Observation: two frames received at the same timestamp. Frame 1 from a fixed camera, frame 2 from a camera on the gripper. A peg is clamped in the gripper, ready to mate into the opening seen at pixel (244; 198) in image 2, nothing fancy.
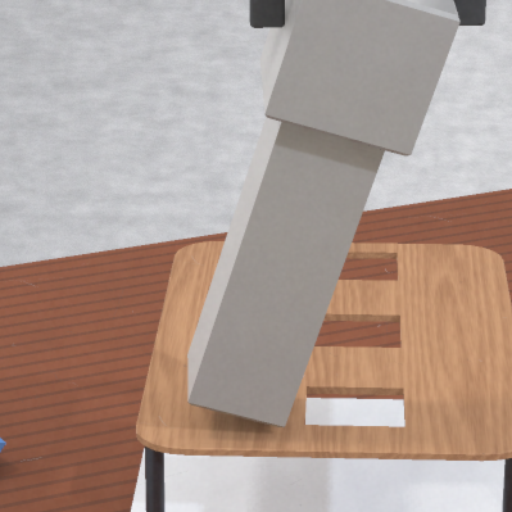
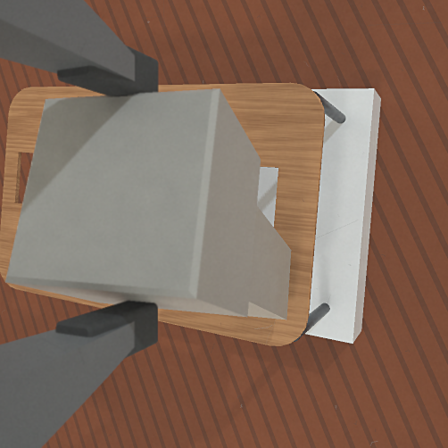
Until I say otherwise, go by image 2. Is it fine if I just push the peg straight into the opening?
Not yet. Swing the peg's rear end 15 degrees down in the image and 10 degrees away from the camera, pivoting on its tip. Twist it 5 degrees clockwise, as seen from its rear end. Move the peg 33.3 mm up in the image. Then guide it straight in.
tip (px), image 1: [234, 393]
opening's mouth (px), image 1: [355, 406]
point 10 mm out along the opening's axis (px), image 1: [355, 371]
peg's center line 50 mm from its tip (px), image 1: [292, 226]
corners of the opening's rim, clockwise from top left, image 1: [306, 386], [403, 388], [405, 426], [304, 424]
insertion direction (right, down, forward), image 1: [0.00, 0.91, 0.42]
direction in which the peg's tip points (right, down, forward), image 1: [-0.29, 0.82, 0.50]
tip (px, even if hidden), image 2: [255, 282]
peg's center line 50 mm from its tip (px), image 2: [219, 257]
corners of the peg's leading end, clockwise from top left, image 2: [229, 250], [288, 253], [284, 316], [223, 310]
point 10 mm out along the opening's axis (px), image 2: [235, 197]
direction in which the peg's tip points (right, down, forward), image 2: [0.32, 0.31, 0.90]
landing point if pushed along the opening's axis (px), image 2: [261, 279]
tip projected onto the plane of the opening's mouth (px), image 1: [234, 418]
